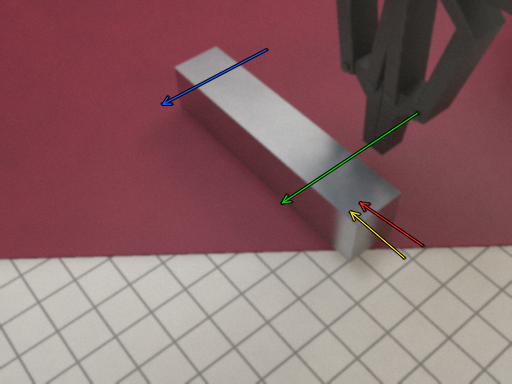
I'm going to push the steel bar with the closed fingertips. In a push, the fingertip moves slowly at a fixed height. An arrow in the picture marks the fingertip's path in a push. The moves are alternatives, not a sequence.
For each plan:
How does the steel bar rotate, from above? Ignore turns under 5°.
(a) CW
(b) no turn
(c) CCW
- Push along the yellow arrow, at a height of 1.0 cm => b
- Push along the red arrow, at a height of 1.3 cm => b
